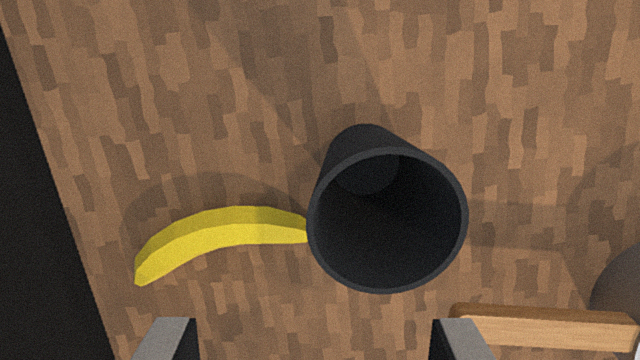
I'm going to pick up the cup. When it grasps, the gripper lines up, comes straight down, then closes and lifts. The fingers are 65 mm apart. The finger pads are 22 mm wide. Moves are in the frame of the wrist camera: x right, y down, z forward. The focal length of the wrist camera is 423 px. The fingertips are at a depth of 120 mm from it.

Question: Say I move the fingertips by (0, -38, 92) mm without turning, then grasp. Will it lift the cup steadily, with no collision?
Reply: Yes.

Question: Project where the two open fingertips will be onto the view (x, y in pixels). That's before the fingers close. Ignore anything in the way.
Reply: (252, 200) and (382, 201)
